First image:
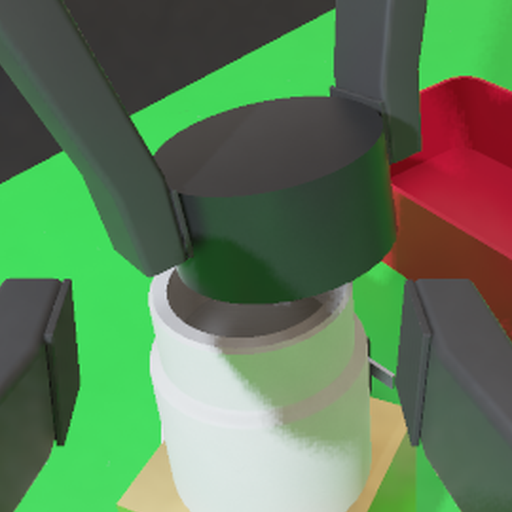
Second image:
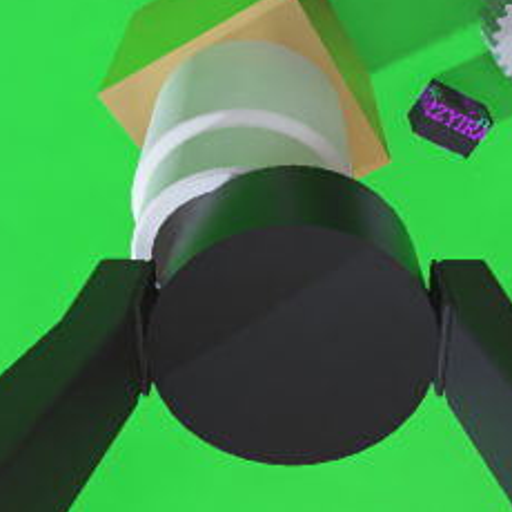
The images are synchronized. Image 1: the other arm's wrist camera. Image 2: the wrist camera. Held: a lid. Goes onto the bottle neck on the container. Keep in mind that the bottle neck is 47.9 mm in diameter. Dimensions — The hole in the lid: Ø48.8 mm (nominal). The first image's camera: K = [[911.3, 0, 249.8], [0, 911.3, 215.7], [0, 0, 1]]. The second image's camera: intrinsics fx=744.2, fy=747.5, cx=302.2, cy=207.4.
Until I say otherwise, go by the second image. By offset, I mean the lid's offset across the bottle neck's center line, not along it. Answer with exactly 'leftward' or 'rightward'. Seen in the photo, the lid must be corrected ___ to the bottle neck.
leftward

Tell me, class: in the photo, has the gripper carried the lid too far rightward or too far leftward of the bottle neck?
It has carried it too far rightward.

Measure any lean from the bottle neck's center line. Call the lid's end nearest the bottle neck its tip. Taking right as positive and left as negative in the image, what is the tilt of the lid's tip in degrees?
2°

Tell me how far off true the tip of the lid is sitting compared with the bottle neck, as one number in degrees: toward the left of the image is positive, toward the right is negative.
-2°

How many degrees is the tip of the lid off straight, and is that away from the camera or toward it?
9°, away from the camera

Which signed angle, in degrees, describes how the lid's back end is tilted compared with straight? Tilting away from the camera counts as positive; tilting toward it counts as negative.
-9°
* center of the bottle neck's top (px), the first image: (249, 281)
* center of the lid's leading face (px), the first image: (285, 241)
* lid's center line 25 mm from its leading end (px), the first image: (265, 145)
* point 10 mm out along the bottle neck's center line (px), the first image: (245, 246)
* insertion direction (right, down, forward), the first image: [0.10, 0.82, 0.56]
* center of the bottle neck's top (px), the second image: (241, 263)
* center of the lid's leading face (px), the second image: (293, 280)
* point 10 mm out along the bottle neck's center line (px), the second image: (240, 293)
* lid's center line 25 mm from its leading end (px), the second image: (292, 352)
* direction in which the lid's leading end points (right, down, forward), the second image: [-0.01, -0.43, 0.90]
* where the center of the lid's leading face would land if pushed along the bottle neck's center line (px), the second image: (292, 262)
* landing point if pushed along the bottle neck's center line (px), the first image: (287, 262)

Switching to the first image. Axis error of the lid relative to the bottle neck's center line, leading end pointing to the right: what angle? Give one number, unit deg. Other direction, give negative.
+5
